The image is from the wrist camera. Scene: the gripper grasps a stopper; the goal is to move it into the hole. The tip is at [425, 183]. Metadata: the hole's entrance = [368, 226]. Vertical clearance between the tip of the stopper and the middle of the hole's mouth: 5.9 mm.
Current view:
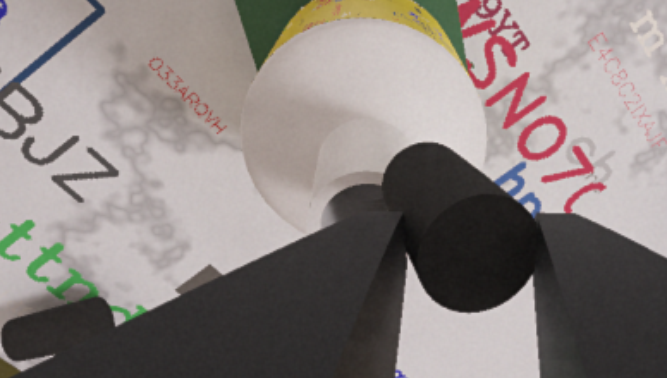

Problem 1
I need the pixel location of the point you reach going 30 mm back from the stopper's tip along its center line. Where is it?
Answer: [465, 236]

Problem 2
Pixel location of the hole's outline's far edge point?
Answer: [372, 265]

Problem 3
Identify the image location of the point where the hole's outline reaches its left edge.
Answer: [320, 230]

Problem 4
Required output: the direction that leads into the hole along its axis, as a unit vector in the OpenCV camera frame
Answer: [-0.17, -0.44, 0.88]

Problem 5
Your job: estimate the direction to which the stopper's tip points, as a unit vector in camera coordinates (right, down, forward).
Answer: [-0.34, -0.36, 0.87]

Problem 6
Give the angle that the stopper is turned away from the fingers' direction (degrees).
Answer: 20°

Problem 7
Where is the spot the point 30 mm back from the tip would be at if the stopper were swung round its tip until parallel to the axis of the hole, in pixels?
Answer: [438, 248]

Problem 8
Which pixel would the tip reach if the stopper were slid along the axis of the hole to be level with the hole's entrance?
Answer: [423, 173]

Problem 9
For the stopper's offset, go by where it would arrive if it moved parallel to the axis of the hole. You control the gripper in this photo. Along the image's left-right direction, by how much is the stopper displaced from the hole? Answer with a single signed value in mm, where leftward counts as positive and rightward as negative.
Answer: -14 mm

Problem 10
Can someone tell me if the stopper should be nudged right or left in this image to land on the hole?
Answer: It should be nudged left.

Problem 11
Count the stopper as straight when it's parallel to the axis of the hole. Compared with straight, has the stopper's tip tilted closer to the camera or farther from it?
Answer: Farther from the camera.

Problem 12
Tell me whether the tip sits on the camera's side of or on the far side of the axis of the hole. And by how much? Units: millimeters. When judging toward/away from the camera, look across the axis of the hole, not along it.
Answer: camera's side, 13 mm

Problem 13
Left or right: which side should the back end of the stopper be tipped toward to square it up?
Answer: Left

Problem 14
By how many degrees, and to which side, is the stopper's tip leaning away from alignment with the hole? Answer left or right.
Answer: 10 degrees, left

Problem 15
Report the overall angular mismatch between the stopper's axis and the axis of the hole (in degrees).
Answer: 11°
